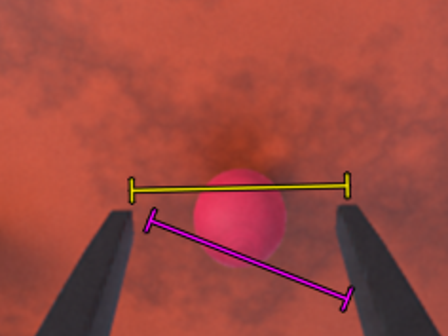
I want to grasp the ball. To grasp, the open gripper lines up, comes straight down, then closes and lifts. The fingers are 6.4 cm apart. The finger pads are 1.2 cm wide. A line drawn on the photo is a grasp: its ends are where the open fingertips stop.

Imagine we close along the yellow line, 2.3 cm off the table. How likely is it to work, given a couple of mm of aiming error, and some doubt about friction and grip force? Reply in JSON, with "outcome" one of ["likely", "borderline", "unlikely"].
{"outcome": "unlikely"}
